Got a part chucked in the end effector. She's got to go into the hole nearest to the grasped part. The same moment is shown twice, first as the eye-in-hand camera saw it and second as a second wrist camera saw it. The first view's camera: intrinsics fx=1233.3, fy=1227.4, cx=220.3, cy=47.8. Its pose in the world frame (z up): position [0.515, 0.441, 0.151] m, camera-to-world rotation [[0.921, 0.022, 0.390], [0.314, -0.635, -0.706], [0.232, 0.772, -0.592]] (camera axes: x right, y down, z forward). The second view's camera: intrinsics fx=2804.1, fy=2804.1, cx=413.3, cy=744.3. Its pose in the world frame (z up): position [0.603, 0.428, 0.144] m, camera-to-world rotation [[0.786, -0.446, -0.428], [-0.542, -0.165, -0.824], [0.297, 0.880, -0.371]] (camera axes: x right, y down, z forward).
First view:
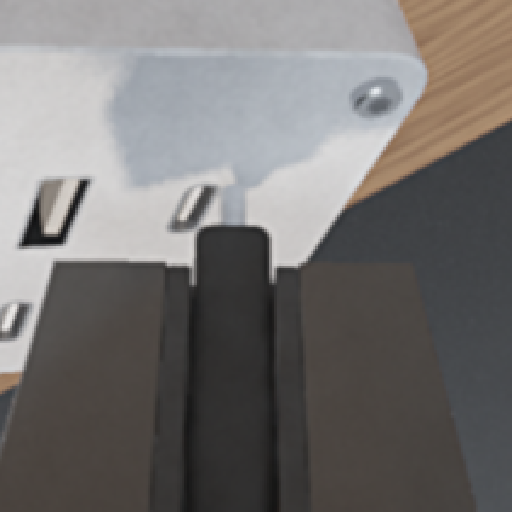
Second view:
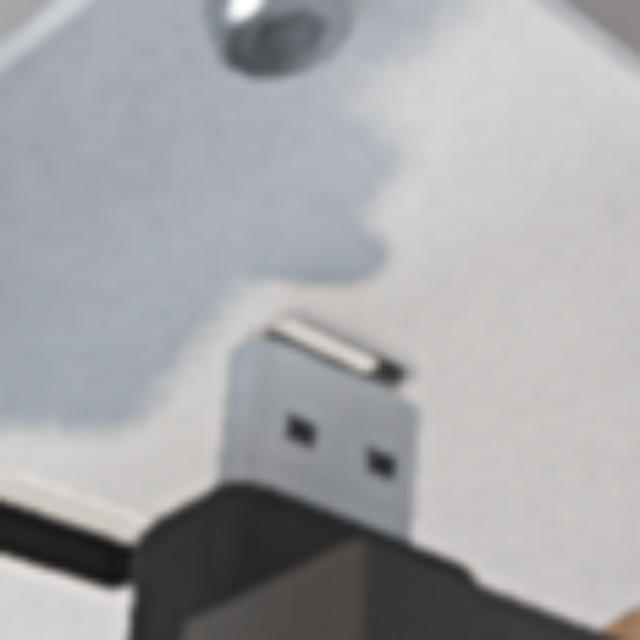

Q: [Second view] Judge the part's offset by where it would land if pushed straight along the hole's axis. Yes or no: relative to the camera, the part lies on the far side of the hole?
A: No
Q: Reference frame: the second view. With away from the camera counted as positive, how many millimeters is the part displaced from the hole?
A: -4.9 mm
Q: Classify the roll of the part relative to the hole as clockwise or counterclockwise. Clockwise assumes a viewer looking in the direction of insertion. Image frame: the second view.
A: counterclockwise
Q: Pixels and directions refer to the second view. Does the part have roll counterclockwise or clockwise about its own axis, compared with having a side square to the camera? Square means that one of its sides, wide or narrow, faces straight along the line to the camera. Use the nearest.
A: clockwise
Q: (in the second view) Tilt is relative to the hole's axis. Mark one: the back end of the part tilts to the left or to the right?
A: left
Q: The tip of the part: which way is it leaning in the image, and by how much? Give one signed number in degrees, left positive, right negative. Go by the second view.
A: -21°
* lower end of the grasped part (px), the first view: (233, 213)
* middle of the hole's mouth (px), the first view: (192, 209)
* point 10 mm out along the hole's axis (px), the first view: (215, 297)
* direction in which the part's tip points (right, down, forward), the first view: [0.02, -0.60, 0.80]
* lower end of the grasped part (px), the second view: (327, 378)
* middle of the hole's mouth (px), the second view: (330, 360)
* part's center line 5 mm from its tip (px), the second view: (317, 500)
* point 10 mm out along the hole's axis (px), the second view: (406, 581)
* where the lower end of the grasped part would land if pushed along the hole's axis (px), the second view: (300, 301)
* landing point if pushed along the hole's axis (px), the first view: (224, 183)
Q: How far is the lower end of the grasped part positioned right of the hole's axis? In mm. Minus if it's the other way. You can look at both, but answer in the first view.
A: 3.7
